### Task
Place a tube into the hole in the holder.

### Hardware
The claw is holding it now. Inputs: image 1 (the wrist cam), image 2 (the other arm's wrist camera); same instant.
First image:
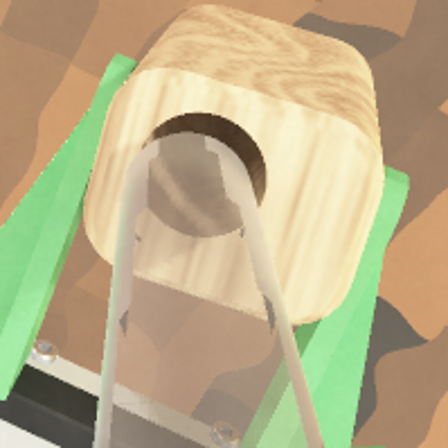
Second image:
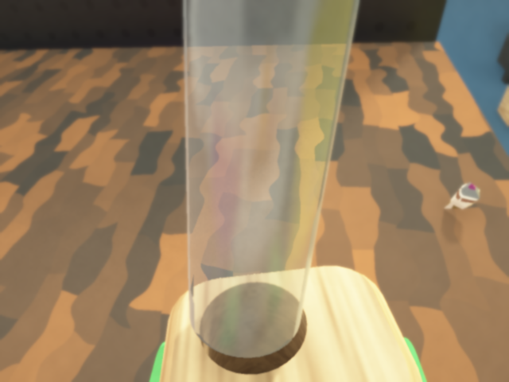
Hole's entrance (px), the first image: (201, 175)
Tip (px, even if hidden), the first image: (186, 193)
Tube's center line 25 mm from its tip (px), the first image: (193, 277)
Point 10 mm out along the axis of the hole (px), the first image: (189, 204)
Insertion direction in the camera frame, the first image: [0.22, -0.21, 0.95]
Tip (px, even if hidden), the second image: (244, 314)
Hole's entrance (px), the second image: (253, 322)
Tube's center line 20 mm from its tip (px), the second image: (254, 191)
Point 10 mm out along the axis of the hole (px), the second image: (247, 275)
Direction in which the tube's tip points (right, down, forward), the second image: [-0.07, 0.88, 0.46]
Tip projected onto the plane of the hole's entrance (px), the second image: (247, 330)
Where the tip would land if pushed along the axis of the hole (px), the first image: (190, 182)
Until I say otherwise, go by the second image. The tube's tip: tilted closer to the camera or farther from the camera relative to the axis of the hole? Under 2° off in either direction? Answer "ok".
Closer
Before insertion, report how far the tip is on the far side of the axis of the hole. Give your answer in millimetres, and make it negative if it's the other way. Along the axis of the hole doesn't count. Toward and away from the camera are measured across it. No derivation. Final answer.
-1.3
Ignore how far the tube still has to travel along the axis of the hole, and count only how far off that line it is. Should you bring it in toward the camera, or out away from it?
Out away from it
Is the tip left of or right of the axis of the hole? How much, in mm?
1.0 mm left
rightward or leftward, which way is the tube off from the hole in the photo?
leftward
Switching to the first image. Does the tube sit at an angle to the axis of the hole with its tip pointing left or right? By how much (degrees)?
8.5° left
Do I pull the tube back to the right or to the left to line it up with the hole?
right
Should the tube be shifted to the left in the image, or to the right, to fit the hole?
It should be shifted to the right.
